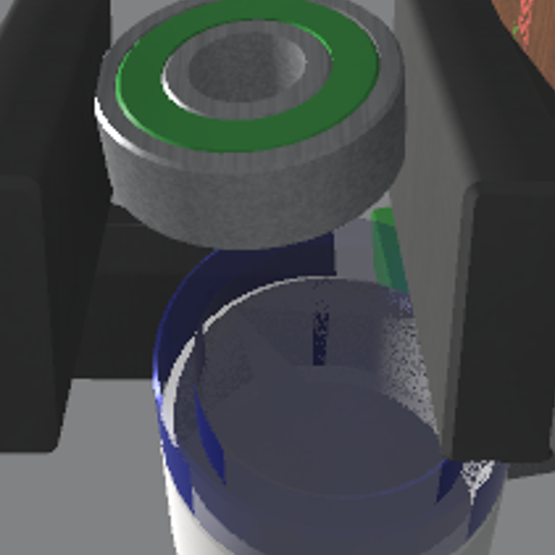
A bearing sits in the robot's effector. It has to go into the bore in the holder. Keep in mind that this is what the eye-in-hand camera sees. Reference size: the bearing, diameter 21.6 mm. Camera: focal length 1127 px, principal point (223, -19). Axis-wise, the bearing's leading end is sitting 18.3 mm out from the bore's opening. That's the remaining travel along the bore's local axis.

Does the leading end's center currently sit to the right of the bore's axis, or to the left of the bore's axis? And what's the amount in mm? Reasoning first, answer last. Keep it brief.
Leading end at (255, 140), bore at (335, 353)
Gap along the axis ≈ 18.3 mm
Pushed straight in, it lands at (259, 298)
Its miss has a component of 75.7 px left
Scale that way ≈ 12.55 px/mm
Offset = 75.7 / 12.55 = 6.0 mm
Answer: 6.0 mm left

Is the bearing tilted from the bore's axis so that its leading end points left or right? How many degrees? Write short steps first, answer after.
Leading end at (255, 140)
10 mm back along its center line: (241, 25)
If it were straight, that would be at (252, 34)
The difference has a component of 12.1 px left
At about 14.93 px/mm, that's 12.1 / 14.93 = 0.8 mm
Its back end leans asin(0.8 / 10) = 5° that way, so its leading end points right
Answer: 5 degrees right

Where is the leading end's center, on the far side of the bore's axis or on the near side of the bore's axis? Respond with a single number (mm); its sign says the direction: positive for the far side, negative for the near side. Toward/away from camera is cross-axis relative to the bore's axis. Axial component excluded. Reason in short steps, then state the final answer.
Leading end at (255, 140), bore at (335, 353)
Gap along the axis ≈ 18.3 mm
Pushed straight in, it lands at (259, 298)
Its miss has a component of 52.7 px to the far side
Scale that way ≈ 10.65 px/mm
Offset = 52.7 / 10.65 = 4.9 mm
Answer: 4.9

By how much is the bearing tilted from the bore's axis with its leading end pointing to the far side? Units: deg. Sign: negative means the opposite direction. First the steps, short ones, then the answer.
Leading end at (255, 140)
10 mm back along its center line: (241, 25)
If it were straight, that would be at (252, 34)
The difference has a component of 9.4 px to the far side
At about 9.62 px/mm, that's 9.4 / 9.62 = 1.0 mm
Its back end leans asin(1.0 / 10) = 6° that way, so its leading end points to the near side
Answer: -6

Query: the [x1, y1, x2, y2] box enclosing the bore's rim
[192, 240, 481, 491]

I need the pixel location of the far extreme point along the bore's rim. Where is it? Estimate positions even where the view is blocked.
(332, 239)

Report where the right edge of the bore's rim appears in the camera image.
(480, 357)

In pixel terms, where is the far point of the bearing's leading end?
(261, 53)

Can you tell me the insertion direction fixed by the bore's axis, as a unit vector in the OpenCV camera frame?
[0.04, 0.79, 0.61]

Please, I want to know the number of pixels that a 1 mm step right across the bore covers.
12.9
